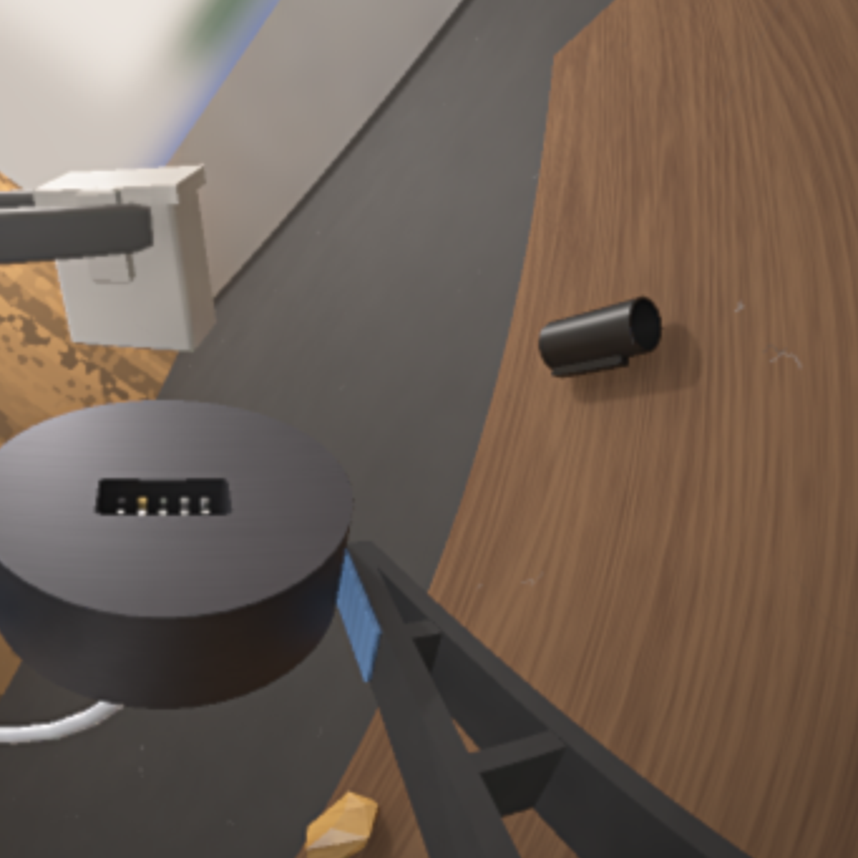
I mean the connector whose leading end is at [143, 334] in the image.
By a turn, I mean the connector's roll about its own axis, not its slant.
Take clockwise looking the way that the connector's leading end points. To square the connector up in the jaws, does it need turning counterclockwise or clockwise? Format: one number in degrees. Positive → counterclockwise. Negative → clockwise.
25
